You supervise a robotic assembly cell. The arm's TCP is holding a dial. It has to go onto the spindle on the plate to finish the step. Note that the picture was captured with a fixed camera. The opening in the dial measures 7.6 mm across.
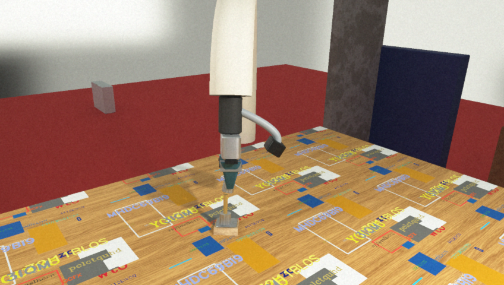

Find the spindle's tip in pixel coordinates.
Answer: [225, 194]
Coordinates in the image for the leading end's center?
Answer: [227, 191]
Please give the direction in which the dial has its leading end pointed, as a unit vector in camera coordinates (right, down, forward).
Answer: [-0.20, 0.97, 0.10]
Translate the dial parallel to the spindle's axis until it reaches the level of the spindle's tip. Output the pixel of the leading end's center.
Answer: [227, 193]
